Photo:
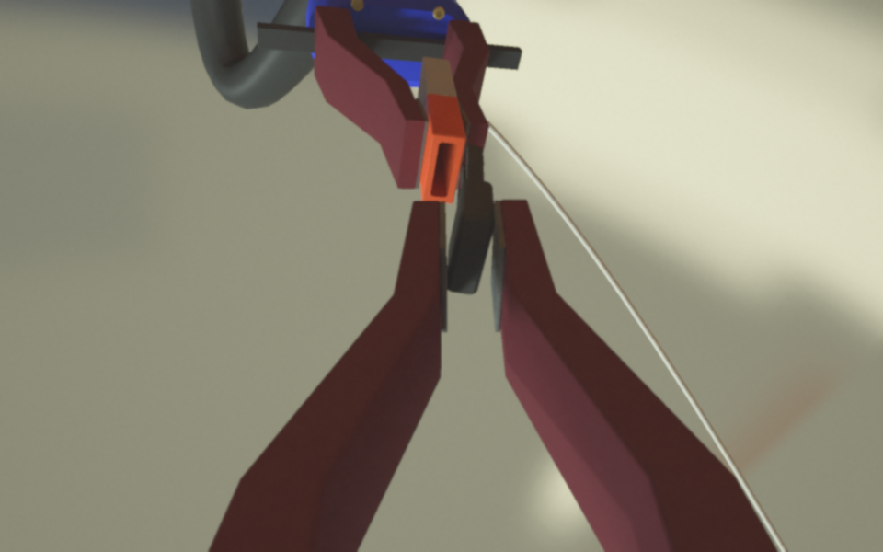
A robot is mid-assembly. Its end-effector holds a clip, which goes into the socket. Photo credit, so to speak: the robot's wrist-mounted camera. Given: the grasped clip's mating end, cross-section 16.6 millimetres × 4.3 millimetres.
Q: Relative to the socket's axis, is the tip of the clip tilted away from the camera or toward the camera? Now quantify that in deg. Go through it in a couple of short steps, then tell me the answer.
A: If it were straight, the clip would be seen about 31° from end-on
It's seen about 25° from end-on
Its tail end leans 31 - 25 = 6° toward the camera, so its tip points away from the camera
=> away, 6°
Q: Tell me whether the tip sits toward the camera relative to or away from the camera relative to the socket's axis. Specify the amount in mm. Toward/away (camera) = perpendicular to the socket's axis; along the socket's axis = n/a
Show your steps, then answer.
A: Tip at [469, 170], socket at [443, 170]
Gap along the axis ≈ 3.7 mm
Pushed straight in, it lands at [468, 164]
Its miss has a component of 1.9 px toward the camera
Scale that way ≈ 3.11 px/mm
Offset = 1.9 / 3.11 = 0.6 mm
=> toward, 0.6 mm
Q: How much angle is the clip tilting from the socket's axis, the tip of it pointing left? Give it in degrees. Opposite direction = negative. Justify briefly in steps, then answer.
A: Tip at [469, 170]
30 mm back along its center line: [469, 225]
If it were straight, that would be at [483, 234]
The difference has a component of 12.0 px left
At about 4.25 px/mm, that's 12.0 / 4.25 = 2.8 mm
Its tail end leans asin(2.8 / 30) = 5° that way, so its tip points right
=> -5
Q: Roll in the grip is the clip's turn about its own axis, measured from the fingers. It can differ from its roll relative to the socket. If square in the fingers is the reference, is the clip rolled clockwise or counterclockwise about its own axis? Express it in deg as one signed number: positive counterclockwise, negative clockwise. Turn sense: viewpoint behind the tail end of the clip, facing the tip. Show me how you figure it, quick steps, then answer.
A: Across its tip, its midline runs from [462, 169] to [477, 172]
Square in the fingers, that would run from [462, 170] to [477, 170]
So it's rolled about 11° clockwise
=> -11
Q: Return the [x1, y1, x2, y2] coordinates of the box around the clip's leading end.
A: [457, 144, 483, 195]
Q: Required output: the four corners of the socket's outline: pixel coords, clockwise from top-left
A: [439, 141], [457, 143], [447, 197], [429, 196]
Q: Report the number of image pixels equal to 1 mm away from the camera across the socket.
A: 3.1
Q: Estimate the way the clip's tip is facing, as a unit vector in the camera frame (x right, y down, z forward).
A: [0.04, -0.58, 0.82]
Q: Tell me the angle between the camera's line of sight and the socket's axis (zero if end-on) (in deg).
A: 30°
